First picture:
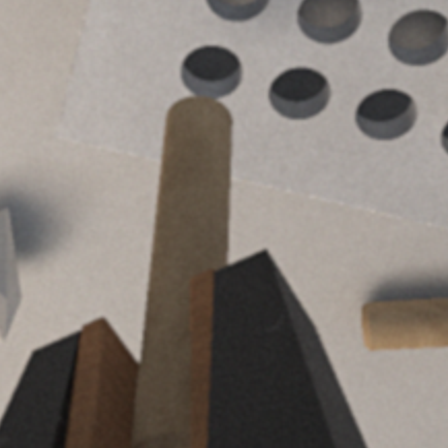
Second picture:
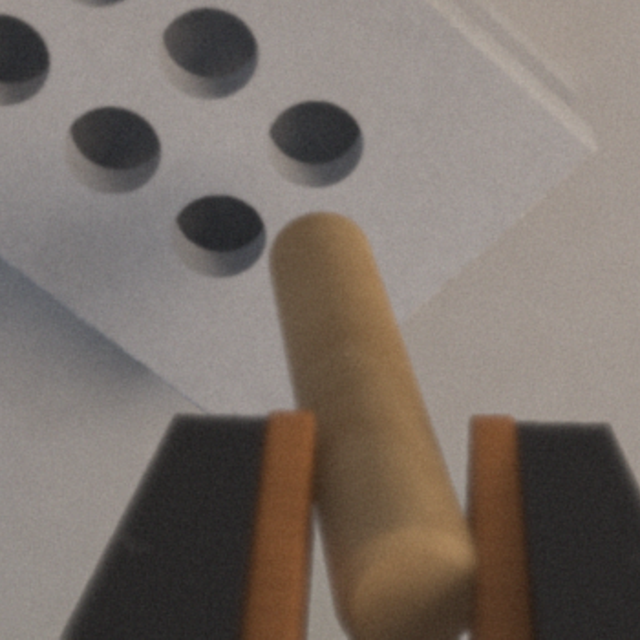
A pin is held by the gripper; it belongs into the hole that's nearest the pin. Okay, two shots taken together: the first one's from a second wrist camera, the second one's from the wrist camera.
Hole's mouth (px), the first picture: (211, 72)
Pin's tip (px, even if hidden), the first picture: (199, 117)
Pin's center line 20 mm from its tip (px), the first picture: (189, 255)
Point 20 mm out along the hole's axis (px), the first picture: (210, 169)
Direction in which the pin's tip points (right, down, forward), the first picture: [0.08, -0.65, 0.76]
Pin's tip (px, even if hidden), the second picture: (319, 255)
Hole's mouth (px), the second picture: (315, 144)
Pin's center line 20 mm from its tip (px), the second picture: (354, 386)
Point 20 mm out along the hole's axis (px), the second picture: (318, 274)
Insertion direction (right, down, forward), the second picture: [-0.03, -0.42, 0.91]
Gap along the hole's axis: 1.31 cm
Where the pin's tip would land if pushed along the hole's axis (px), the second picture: (316, 172)
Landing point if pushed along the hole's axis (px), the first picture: (201, 57)
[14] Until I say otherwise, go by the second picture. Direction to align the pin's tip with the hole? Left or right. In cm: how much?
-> 0.00 cm
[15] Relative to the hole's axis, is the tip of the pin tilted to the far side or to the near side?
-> Far side
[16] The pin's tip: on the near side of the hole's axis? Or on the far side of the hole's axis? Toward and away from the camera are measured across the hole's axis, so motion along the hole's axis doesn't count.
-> Far side
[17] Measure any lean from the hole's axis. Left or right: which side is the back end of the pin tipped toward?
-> Right
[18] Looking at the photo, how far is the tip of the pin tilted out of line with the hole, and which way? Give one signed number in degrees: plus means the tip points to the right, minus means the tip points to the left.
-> -5°
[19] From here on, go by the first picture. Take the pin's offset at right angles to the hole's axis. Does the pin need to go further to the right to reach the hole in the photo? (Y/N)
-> Y
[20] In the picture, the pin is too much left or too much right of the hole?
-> Too much left
